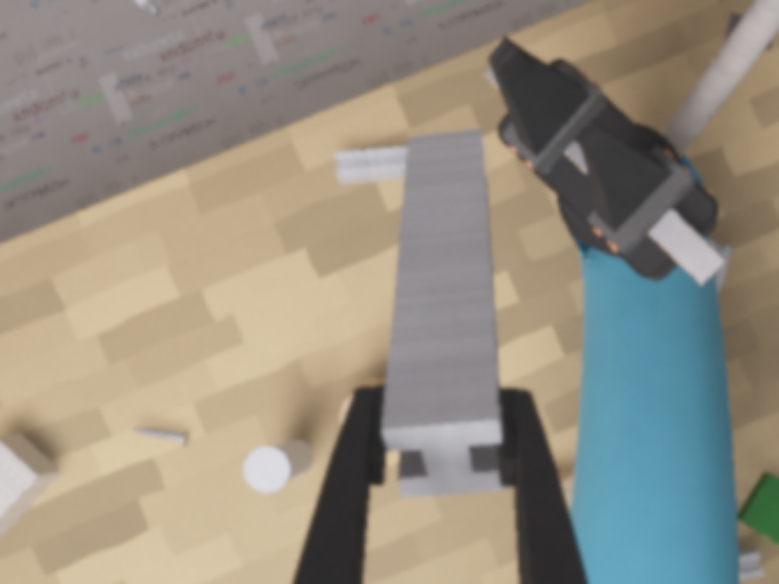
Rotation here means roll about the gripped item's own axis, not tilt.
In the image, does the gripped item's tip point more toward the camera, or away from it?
away
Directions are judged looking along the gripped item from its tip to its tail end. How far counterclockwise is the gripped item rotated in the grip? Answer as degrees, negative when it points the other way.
-8.2
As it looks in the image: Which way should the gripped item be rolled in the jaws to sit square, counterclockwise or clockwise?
clockwise
